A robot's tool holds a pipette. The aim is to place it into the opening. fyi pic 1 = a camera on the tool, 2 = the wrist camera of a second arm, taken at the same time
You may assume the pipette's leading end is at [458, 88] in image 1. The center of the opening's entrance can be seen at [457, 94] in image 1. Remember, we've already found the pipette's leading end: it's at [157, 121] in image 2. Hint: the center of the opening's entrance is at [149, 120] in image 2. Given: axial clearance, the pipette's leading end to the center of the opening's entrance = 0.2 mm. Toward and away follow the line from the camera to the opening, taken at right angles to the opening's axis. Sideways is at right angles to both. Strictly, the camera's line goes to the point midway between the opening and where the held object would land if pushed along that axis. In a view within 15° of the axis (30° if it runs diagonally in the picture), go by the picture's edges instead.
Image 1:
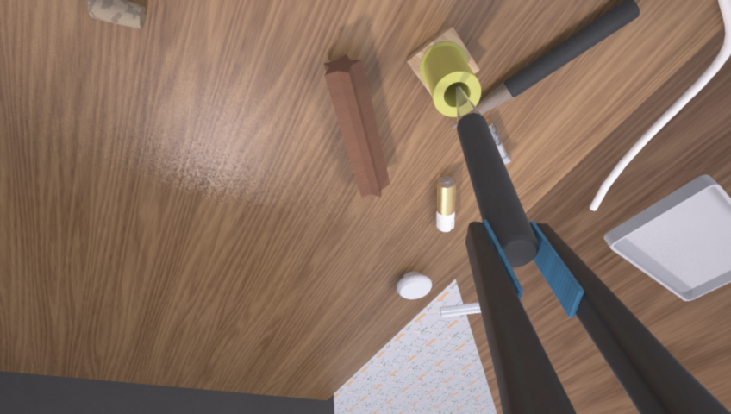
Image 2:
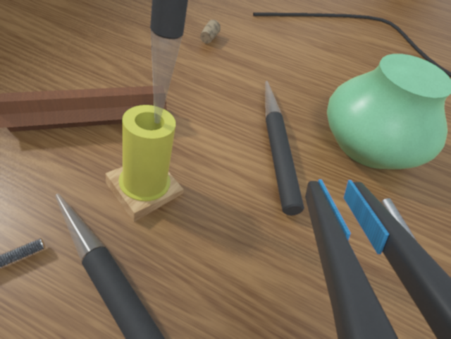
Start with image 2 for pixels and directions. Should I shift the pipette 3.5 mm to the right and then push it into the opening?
No. That move goes the wrong way. Tilt the pipette's rear end 3° nearer to the camera, pivoting on its tip. Move the pipette 3.5 mm to the left. Then guide it straight in.

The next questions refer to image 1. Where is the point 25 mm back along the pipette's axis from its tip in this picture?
[465, 109]

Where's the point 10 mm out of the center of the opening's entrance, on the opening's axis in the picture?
[460, 103]

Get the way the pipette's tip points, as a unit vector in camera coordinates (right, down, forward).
[0.05, -0.61, 0.79]

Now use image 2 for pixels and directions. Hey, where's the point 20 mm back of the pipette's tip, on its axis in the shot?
[161, 83]

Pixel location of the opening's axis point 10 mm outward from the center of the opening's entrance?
[151, 103]

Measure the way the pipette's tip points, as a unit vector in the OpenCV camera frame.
[-0.23, 0.71, 0.66]

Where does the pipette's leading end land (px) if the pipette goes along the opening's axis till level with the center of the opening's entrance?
[157, 122]

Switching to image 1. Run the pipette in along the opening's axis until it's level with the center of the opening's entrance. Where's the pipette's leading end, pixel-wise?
[458, 88]
